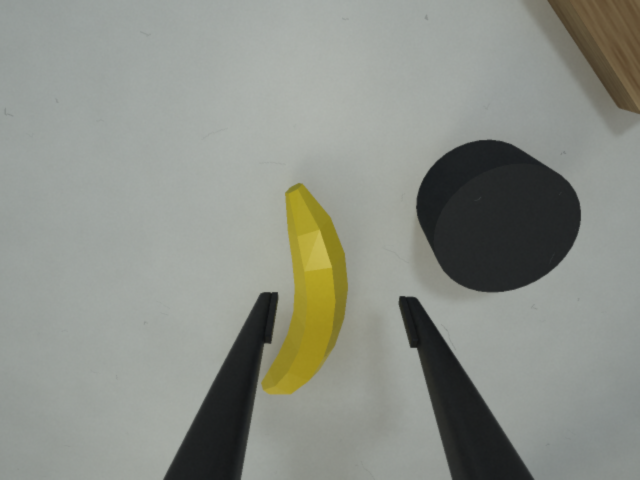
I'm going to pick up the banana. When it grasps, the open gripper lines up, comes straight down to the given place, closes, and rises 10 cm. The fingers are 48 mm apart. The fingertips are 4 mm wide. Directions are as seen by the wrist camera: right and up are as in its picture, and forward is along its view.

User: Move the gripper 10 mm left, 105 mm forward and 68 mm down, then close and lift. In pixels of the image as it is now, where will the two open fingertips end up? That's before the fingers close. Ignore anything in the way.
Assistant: (278, 378) and (352, 380)

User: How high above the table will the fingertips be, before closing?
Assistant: 6 mm

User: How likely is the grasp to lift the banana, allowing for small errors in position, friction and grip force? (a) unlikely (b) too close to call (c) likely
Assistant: a

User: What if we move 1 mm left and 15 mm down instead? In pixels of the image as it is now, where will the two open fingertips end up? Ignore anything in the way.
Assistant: (276, 333) and (397, 337)

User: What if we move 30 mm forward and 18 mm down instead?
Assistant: (284, 324) and (386, 327)
